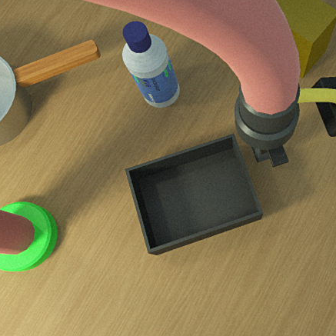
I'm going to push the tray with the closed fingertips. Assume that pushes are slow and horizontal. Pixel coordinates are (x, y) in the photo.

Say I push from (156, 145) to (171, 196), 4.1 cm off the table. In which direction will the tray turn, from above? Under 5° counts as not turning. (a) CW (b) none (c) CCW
c
